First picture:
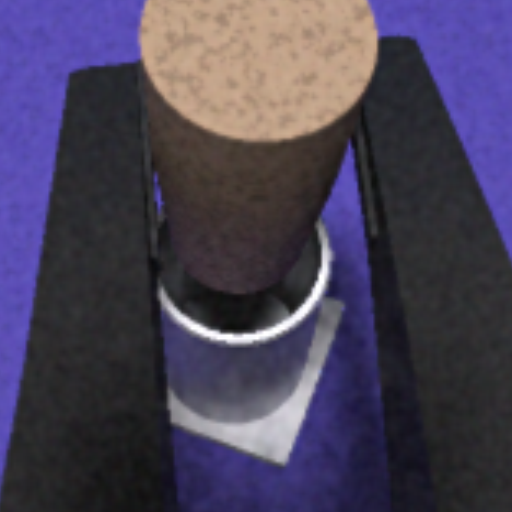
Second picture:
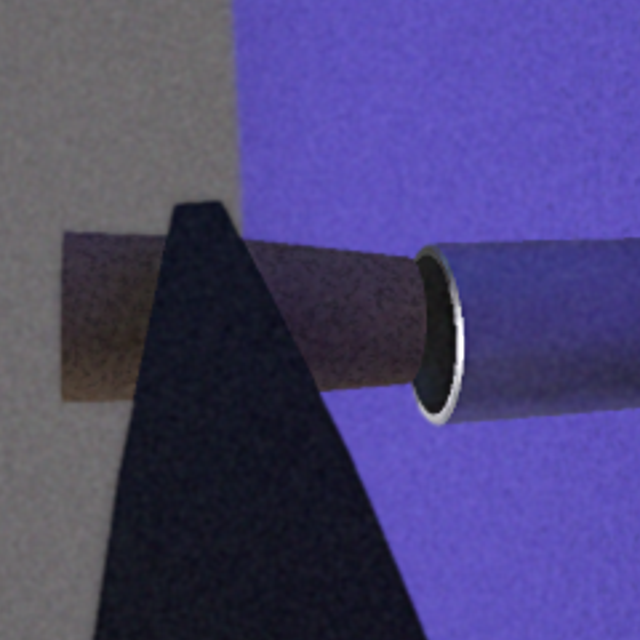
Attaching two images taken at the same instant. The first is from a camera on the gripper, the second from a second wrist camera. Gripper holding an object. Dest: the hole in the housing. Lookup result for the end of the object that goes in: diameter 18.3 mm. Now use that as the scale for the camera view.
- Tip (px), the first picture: (237, 229)
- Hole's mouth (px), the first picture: (238, 253)
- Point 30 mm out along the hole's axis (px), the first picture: (243, 141)
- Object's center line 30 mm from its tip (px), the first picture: (252, 94)
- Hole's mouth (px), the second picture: (429, 334)
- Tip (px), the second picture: (405, 320)
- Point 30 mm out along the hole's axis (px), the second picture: (174, 347)
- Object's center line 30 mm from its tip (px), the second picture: (150, 317)
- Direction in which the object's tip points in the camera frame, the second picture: [1.00, 0.01, 0.00]
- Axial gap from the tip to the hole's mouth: 3 mm
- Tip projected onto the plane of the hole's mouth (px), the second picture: (426, 319)
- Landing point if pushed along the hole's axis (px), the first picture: (237, 237)

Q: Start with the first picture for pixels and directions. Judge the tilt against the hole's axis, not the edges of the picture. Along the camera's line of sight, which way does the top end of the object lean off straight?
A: Away from the camera

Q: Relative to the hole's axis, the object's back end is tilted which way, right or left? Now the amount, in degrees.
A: Right, 2°

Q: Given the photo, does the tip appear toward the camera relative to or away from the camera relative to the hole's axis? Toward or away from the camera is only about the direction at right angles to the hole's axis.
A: Away

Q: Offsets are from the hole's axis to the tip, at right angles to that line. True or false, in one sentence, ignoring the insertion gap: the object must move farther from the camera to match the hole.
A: False, it must not move farther from the camera.
